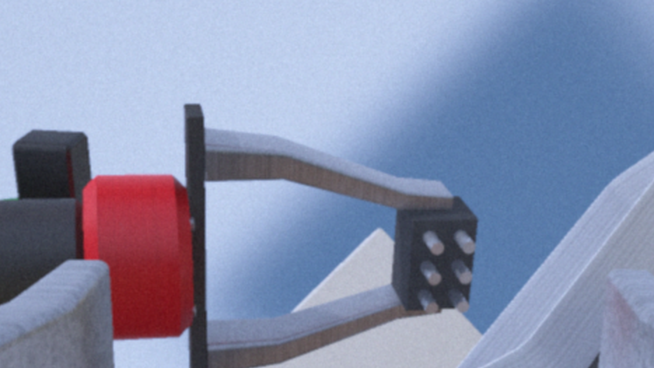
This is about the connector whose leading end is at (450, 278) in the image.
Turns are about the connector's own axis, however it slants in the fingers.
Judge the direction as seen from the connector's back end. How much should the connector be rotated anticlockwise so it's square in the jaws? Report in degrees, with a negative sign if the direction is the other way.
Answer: 0.0
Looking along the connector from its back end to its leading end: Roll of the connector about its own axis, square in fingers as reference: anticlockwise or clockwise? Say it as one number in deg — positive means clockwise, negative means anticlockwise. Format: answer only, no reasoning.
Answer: 0.0
